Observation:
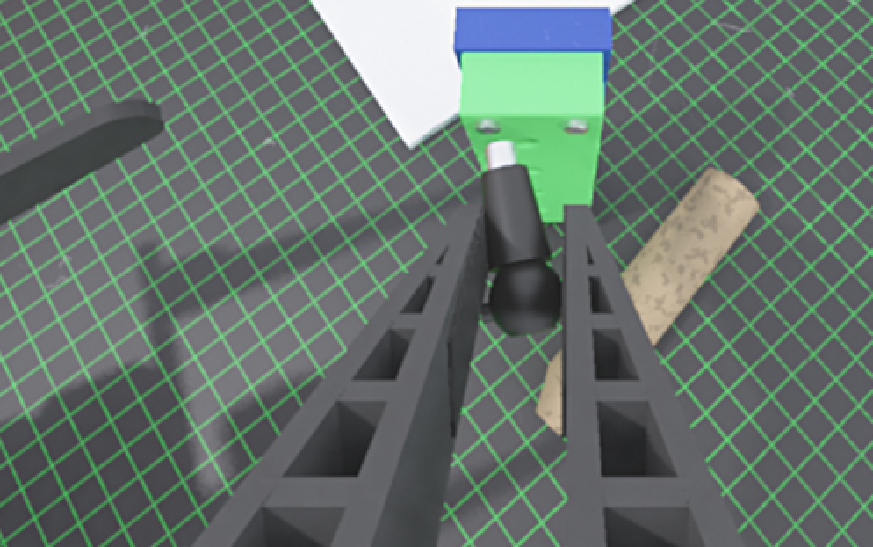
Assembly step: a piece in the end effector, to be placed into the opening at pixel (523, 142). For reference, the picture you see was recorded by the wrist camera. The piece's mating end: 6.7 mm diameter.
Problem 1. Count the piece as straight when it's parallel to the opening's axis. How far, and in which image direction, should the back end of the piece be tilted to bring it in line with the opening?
12° to the left
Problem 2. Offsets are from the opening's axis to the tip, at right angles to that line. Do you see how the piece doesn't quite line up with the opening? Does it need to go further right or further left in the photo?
It needs to go further right.
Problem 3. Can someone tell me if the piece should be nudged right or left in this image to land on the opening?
It should be nudged right.
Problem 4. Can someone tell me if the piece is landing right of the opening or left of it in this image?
It's landing left of it.
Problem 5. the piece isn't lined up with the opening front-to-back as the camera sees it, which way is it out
forward, toward the camera
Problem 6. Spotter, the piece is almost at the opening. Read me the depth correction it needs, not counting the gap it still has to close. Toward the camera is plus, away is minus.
-16.1 mm
